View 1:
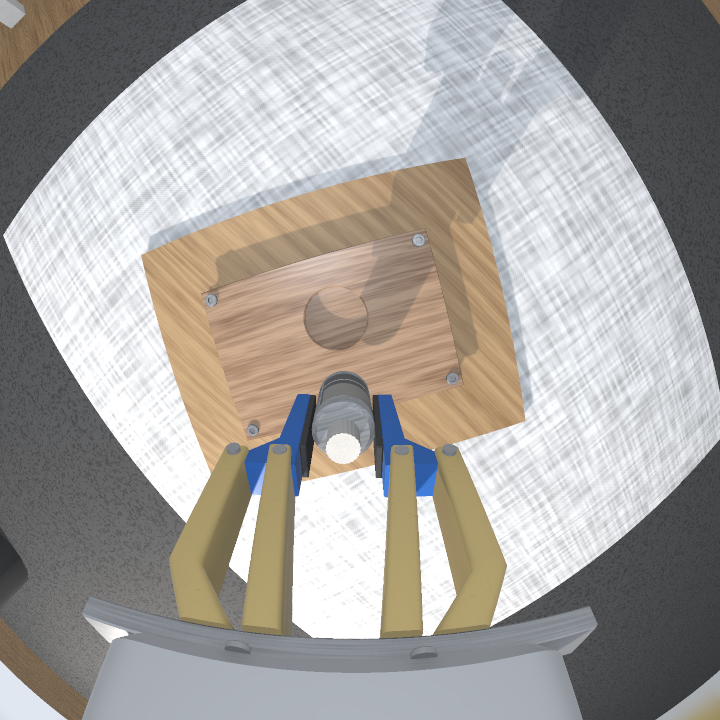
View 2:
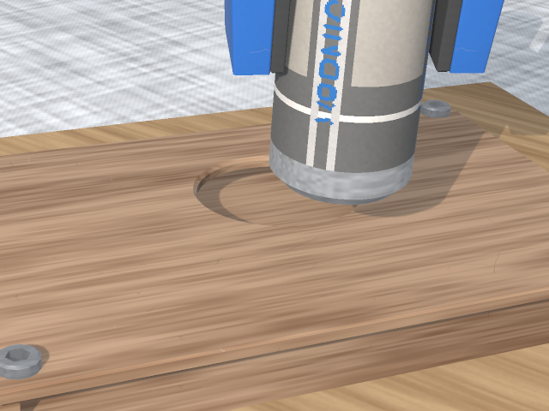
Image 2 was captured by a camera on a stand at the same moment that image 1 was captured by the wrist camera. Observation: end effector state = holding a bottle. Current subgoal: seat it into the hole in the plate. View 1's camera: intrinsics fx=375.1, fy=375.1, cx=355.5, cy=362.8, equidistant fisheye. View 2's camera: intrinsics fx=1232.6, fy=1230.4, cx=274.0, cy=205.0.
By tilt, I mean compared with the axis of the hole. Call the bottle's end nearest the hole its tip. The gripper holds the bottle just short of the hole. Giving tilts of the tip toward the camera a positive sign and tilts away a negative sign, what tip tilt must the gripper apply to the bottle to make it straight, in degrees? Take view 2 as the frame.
+3°
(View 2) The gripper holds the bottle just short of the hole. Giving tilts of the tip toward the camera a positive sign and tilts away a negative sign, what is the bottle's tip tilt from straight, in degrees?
-3°
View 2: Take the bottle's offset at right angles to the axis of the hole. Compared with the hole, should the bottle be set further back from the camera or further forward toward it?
Further back
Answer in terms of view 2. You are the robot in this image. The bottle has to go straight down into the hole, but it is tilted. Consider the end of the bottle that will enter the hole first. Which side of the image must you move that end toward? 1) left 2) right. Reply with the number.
2
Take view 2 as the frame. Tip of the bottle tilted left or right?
Left
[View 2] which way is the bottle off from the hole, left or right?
right
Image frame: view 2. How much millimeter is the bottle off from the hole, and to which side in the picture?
10 mm to the right
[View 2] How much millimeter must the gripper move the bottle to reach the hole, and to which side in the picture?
10 mm to the left
